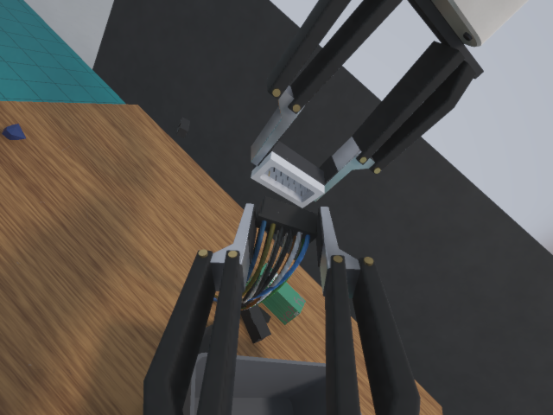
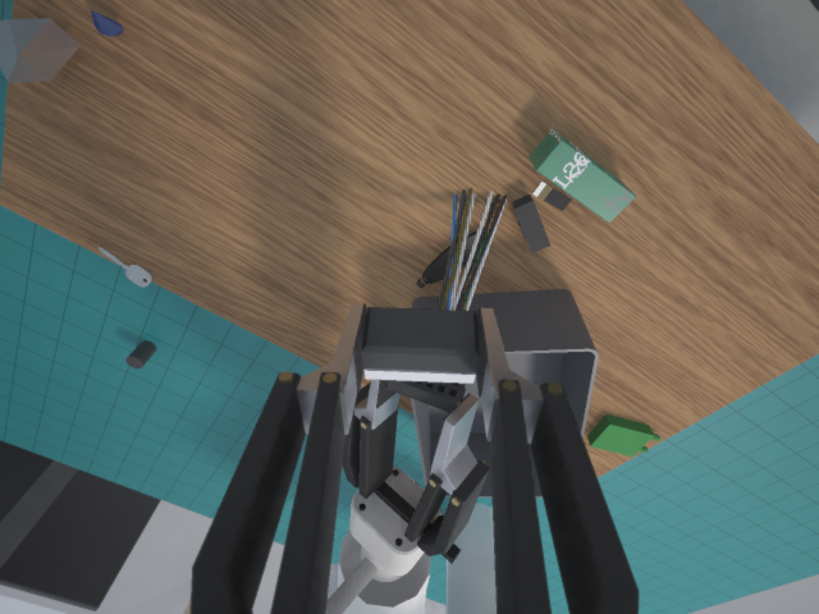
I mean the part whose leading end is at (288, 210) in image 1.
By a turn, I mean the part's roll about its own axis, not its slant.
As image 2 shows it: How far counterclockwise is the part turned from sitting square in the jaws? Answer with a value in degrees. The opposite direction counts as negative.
18.7
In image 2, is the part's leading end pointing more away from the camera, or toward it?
Toward
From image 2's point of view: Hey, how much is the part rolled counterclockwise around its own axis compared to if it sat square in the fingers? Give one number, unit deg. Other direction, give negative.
18.7
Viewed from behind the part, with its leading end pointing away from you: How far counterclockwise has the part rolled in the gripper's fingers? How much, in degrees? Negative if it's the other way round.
-18.7
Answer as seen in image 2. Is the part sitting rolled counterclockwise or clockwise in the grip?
Counterclockwise
